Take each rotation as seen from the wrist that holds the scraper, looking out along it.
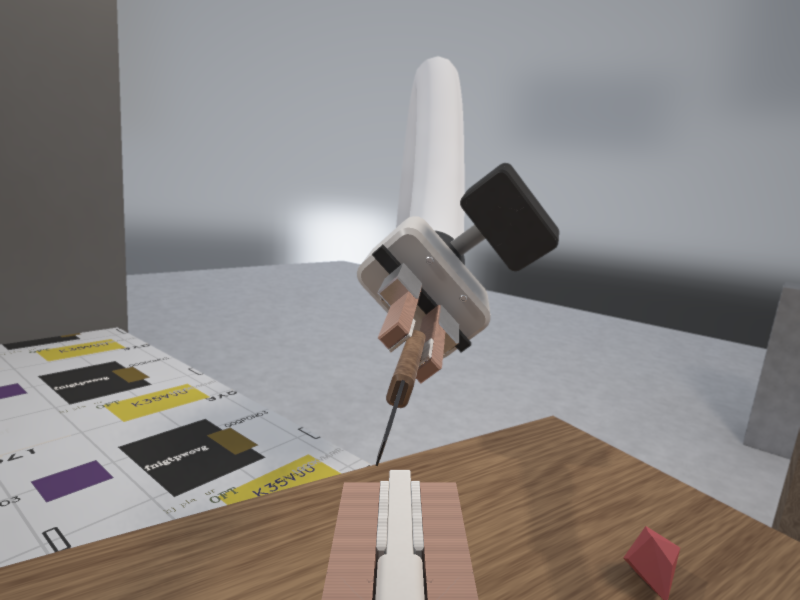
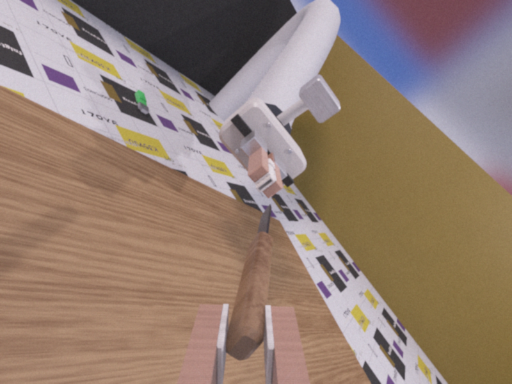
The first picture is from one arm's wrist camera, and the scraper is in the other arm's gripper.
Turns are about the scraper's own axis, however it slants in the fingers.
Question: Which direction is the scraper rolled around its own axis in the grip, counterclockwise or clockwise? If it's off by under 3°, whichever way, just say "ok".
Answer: Clockwise
